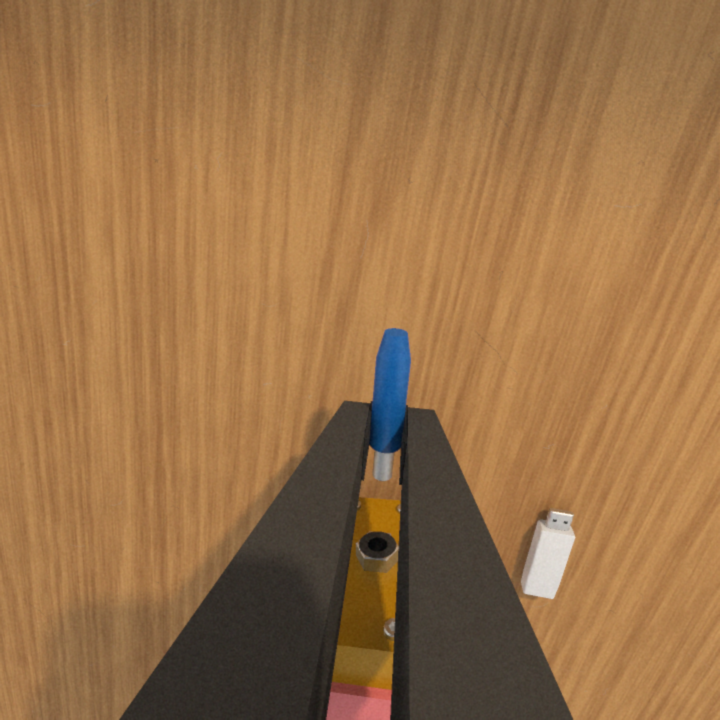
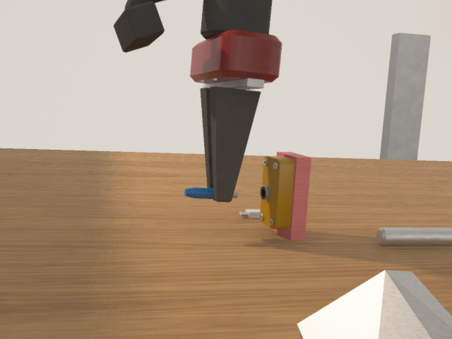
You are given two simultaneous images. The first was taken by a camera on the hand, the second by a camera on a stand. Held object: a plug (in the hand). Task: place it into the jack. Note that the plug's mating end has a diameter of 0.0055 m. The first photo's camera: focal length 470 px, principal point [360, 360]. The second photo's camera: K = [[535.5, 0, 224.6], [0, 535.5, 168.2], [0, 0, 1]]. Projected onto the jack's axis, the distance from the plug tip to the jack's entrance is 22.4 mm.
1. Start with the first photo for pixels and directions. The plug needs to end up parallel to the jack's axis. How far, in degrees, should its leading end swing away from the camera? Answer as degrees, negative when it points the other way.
-4

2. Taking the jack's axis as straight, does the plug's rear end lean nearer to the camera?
yes

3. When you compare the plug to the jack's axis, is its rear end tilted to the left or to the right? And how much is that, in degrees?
5 degrees right

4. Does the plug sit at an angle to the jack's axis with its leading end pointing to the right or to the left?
left

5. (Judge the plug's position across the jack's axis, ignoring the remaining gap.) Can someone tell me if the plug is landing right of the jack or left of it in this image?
It's landing right of it.

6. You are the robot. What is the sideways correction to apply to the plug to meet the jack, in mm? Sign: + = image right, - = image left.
-1.3 mm
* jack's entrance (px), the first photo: [377, 544]
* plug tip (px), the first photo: [382, 476]
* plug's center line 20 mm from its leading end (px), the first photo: [388, 414]
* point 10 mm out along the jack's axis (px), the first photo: [377, 516]
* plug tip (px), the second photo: [237, 194]
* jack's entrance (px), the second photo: [263, 192]
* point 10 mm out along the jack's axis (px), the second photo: [252, 193]
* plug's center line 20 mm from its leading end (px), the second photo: [213, 193]
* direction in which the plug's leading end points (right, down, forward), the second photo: [0.95, 0.06, 0.31]
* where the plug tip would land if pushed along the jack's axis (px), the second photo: [262, 194]
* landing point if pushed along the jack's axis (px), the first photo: [382, 541]

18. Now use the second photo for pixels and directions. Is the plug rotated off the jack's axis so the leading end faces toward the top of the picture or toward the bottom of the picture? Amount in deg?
4 degrees down

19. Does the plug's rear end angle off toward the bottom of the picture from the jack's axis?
no
